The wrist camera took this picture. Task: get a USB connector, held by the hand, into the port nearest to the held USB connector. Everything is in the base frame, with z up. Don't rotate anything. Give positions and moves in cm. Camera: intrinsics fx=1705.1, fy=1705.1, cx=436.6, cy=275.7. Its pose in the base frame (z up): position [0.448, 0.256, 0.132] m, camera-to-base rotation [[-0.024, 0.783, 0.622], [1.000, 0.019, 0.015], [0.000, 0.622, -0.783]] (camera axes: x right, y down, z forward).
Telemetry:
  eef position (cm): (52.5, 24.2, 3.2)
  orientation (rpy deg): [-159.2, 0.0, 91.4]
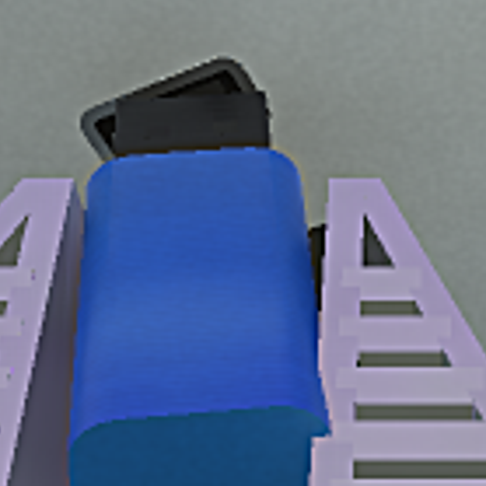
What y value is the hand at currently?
24.2

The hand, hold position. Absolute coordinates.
(52.5, 24.2, 3.2)

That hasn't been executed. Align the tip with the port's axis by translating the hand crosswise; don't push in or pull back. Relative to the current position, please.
(0.1, -0.2, 0.0)
